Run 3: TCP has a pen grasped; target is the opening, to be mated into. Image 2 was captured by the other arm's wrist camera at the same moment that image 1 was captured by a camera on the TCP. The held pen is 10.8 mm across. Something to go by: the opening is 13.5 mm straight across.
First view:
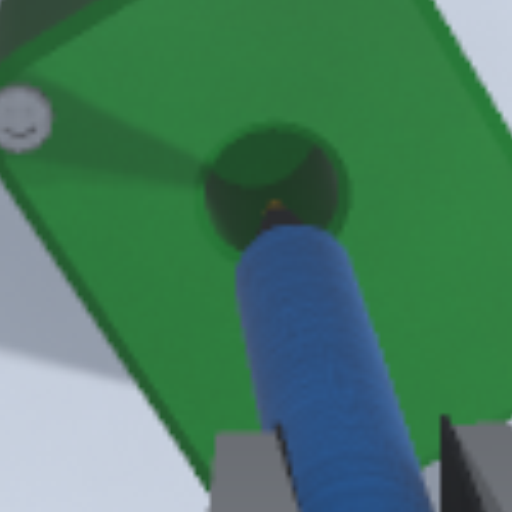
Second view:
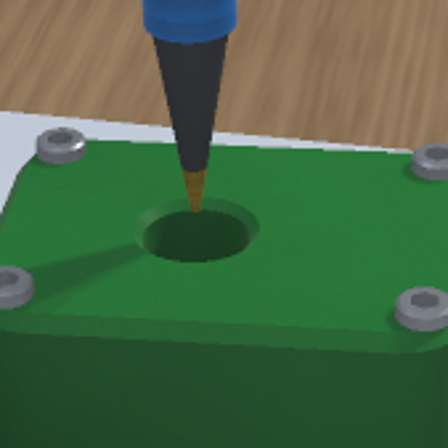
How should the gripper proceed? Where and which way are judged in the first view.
It's lined up and straight, so guide it straight in.
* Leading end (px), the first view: [274, 204]
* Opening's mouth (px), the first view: [272, 197]
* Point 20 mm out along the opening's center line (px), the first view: [288, 258]
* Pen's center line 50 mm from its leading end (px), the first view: [320, 382]
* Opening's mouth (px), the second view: [196, 229]
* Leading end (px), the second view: [195, 209]
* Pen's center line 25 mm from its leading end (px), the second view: [189, 15]
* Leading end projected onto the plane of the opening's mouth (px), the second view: [196, 228]
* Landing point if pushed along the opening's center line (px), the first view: [272, 197]
